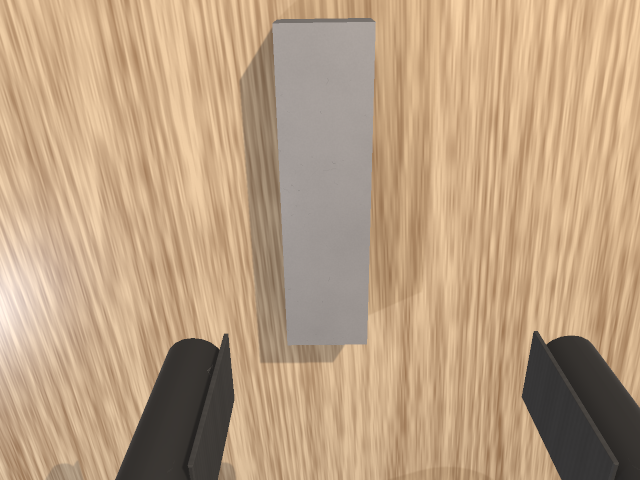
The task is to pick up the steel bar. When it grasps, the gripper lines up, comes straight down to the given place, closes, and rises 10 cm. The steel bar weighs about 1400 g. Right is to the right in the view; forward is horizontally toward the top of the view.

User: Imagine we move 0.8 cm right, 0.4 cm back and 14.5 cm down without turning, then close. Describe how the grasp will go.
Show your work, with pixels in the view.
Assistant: Open fingertips: (294, 183) and (441, 182)
Their height above the table: 1.8 cm
Way in: a finger hits the steel bar at (279, 176).
Answer: A finger hits the steel bar on the way in.
